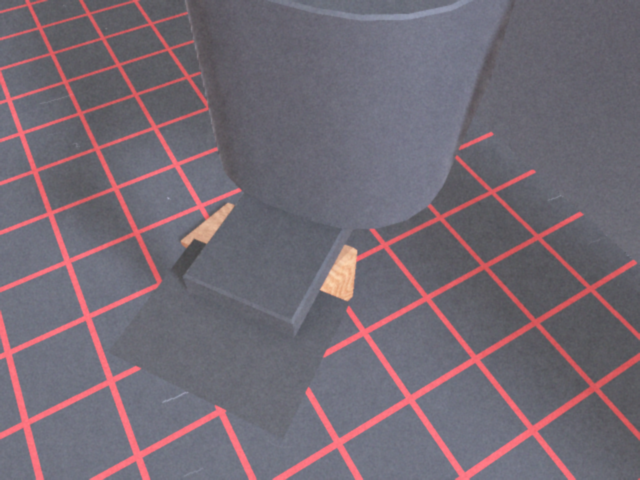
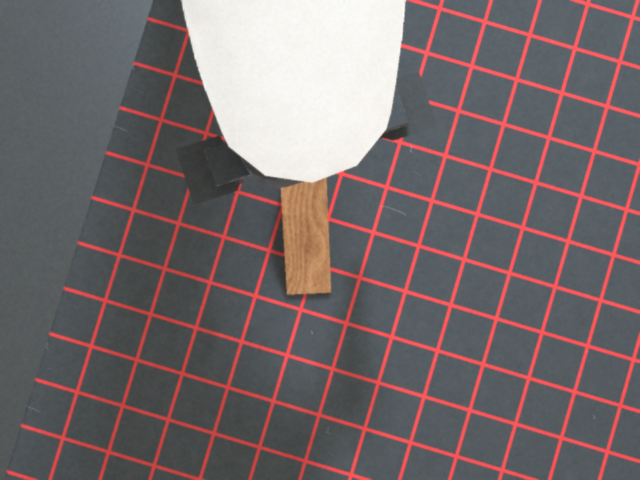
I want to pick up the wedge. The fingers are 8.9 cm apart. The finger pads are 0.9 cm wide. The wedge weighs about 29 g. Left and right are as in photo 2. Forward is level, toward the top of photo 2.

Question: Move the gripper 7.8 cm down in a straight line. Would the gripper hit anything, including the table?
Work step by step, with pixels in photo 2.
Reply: Path of the gripper's tip: (308, 152) to (309, 167)
Height above the table: 6.3 cm to -1.5 cm
After 6.3 cm, a finger hits the table at (367, 139).
Answer: Yes
